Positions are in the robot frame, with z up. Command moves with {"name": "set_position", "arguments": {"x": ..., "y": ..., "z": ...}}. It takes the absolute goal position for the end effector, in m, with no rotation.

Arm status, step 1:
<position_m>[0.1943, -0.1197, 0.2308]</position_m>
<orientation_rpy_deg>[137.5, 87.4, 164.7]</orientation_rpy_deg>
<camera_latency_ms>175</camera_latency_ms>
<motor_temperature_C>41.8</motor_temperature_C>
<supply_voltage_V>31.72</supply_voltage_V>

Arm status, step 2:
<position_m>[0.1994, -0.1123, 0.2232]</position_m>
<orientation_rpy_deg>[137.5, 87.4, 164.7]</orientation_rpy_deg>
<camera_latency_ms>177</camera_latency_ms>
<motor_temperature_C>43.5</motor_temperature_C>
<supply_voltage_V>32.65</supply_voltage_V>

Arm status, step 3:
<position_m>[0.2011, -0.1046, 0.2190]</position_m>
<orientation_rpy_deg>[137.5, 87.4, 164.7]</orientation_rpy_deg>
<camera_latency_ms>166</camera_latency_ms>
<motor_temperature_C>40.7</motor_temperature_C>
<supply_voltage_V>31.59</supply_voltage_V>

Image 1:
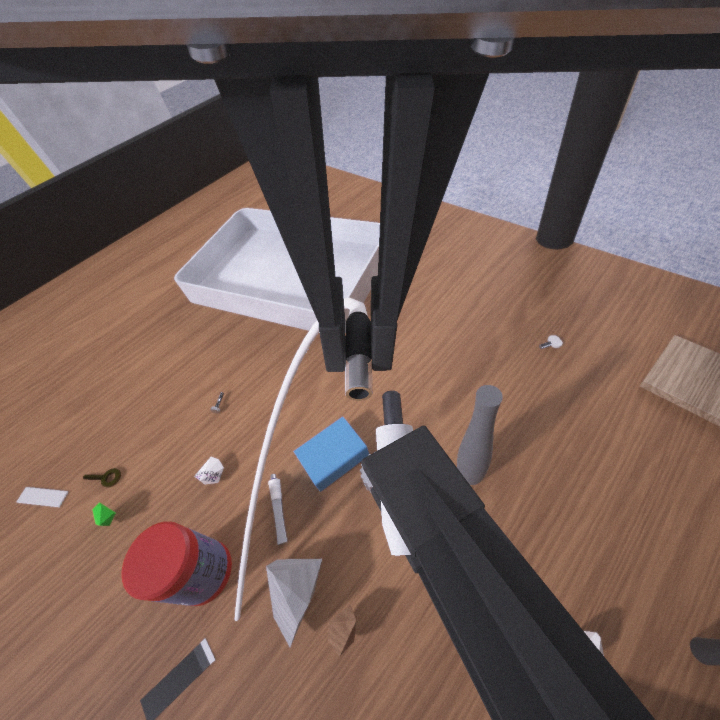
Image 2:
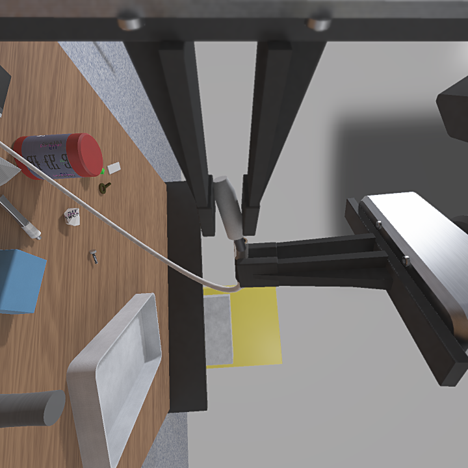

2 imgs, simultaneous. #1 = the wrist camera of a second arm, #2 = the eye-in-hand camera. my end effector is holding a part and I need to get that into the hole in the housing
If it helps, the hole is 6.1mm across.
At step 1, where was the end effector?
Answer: [0.1943, -0.1197, 0.2308]
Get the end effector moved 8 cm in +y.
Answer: {"name": "set_position", "arguments": {"x": 0.2011, "y": -0.0246, "z": 0.2190}}
